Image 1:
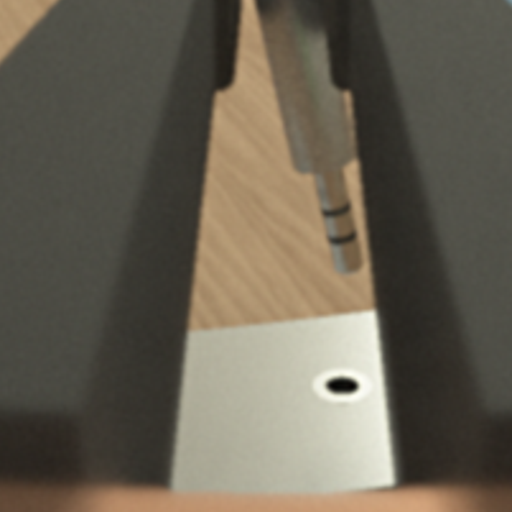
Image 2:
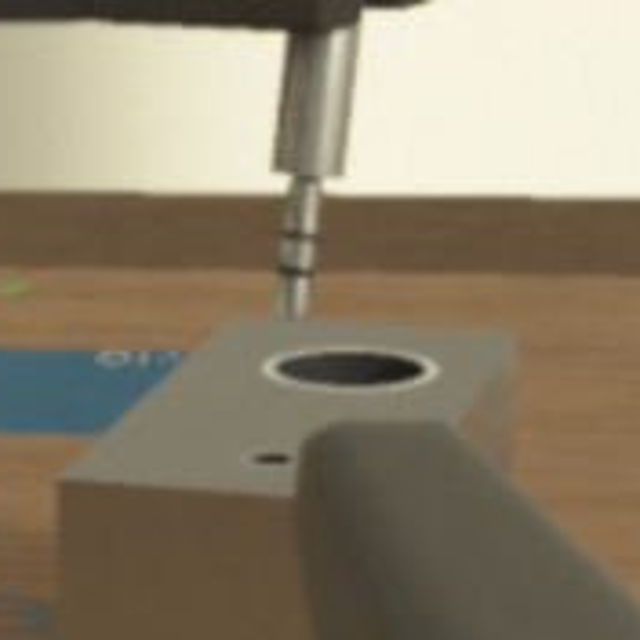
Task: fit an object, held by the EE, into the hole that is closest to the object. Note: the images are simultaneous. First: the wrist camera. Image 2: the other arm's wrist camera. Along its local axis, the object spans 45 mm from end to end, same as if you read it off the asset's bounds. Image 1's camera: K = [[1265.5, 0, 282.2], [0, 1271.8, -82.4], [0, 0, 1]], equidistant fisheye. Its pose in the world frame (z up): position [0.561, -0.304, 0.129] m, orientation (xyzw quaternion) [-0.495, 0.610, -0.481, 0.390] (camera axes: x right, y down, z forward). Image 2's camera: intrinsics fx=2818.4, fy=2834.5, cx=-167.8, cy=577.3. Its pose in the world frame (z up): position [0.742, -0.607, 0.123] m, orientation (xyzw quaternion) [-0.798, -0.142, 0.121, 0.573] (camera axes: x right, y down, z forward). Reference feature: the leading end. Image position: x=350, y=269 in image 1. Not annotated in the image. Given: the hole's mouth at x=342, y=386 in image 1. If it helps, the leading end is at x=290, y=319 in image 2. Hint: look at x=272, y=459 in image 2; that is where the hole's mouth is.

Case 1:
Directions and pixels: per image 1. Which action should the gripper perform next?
Swing the object's rear end 12° right, pivoting on its leading end. Move the object 0.5 mm left and 2.0 mm closer to the camera. Then guide it straight in.
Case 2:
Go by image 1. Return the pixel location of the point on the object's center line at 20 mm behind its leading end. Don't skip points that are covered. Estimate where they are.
x=313, y=108
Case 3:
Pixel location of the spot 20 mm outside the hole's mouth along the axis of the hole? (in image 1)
x=346, y=235
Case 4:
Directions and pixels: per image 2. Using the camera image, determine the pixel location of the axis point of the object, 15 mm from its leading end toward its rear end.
x=308, y=166
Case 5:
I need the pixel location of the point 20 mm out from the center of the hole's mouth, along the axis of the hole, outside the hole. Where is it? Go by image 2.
x=276, y=263
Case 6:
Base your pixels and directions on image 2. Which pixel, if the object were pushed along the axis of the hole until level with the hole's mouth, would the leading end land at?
x=287, y=463
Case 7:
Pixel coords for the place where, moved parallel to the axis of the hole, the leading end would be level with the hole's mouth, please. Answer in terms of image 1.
x=347, y=376
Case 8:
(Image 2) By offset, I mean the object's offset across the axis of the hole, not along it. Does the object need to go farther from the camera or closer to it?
Farther from the camera, by 1.4 mm.
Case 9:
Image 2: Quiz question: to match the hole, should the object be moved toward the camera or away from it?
Away from it
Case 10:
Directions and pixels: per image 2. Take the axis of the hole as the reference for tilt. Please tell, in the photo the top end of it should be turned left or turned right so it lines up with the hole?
left
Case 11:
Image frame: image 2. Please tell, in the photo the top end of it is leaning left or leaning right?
right
